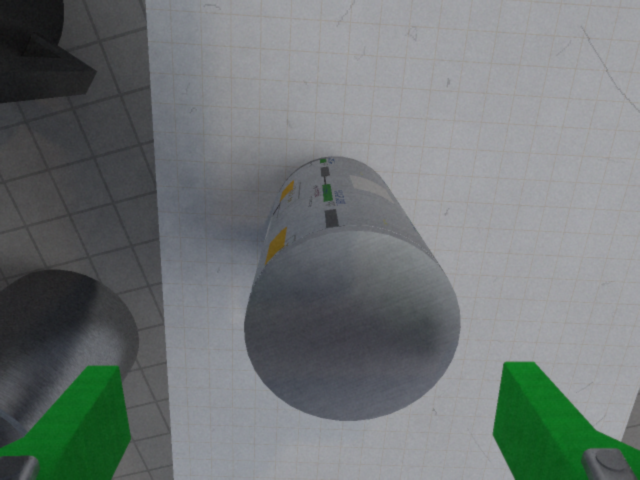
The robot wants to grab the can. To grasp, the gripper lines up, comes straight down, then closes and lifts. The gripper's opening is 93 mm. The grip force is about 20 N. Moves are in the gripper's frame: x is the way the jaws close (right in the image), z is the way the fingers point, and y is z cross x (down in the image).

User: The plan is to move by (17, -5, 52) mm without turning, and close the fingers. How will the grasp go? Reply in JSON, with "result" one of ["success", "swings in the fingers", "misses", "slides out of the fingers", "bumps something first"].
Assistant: {"result": "success"}

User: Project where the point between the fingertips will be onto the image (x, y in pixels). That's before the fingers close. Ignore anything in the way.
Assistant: (360, 291)

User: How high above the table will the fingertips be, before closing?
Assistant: 98 mm
